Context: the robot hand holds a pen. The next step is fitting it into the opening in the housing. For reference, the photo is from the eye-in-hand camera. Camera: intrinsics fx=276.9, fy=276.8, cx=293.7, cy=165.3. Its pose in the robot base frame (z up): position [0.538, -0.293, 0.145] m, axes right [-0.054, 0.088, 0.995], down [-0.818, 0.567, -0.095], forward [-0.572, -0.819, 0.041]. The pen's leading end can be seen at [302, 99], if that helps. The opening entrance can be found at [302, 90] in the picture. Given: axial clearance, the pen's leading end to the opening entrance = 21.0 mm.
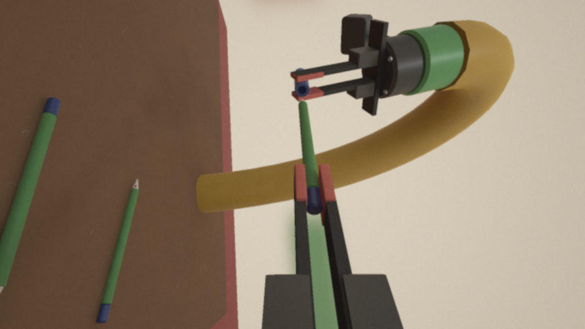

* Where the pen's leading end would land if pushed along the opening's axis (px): [301, 90]
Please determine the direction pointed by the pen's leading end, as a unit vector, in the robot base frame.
[0.00, -1.00, 0.07]
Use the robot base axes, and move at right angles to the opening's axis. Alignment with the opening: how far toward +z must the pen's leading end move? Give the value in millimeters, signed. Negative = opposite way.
1
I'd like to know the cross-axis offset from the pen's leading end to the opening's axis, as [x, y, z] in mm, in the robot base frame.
[0.9, 0.1, 1.1]
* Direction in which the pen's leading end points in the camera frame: [-0.02, -0.57, 0.82]
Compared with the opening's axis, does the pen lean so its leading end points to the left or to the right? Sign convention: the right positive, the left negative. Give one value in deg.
0
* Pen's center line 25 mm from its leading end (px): [303, 110]
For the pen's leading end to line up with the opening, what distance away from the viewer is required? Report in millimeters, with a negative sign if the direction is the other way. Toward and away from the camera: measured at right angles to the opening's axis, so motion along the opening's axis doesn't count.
-1
